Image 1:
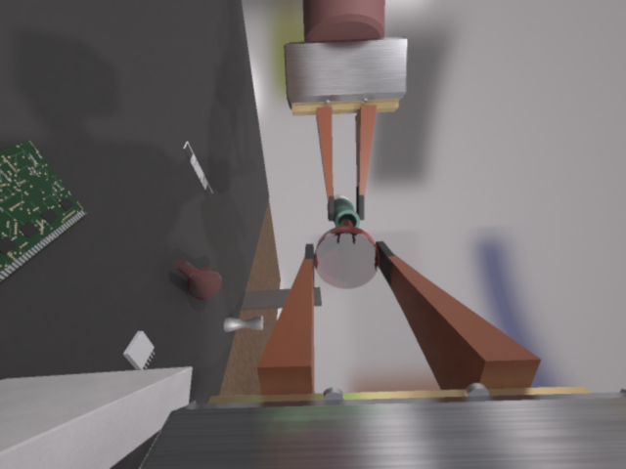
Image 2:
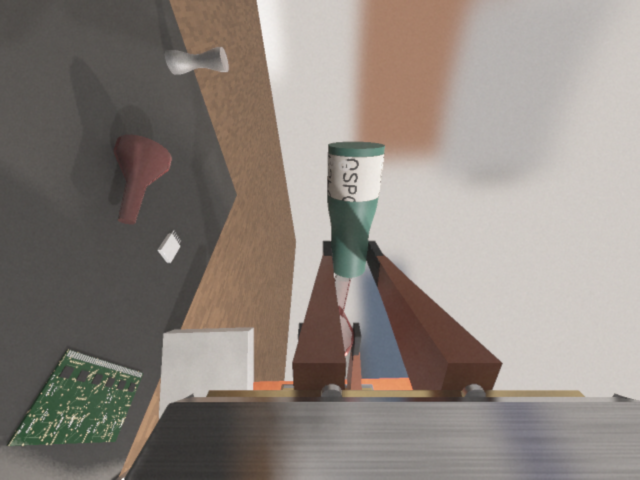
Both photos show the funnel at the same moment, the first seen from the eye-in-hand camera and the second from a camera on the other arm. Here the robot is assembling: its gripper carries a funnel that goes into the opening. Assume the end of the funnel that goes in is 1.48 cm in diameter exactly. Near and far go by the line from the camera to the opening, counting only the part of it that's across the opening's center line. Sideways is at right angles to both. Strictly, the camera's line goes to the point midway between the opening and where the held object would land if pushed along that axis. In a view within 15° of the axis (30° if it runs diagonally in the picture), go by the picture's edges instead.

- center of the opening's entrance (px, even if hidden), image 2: x=347, y=267
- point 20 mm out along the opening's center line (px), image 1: x=350, y=228
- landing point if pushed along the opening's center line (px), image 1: x=344, y=223
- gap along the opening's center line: 8.3 mm
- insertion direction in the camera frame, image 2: [0.00, -0.87, -0.48]

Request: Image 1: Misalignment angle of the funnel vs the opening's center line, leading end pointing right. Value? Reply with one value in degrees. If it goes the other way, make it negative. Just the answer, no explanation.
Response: 8
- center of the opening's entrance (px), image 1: x=347, y=222
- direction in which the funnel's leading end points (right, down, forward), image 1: [0.13, -0.36, 0.92]
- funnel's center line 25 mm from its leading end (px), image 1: x=346, y=234
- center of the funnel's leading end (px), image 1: x=346, y=225
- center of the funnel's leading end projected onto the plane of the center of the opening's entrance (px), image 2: x=344, y=267
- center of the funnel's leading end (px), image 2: x=343, y=276

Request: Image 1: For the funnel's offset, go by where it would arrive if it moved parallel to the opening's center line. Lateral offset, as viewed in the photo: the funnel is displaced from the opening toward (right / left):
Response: Left

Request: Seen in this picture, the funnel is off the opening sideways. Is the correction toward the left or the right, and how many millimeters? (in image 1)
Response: Toward the right, 2.4 mm

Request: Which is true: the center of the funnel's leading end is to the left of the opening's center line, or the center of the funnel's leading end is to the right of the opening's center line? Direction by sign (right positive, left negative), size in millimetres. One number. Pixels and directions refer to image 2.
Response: -2.5
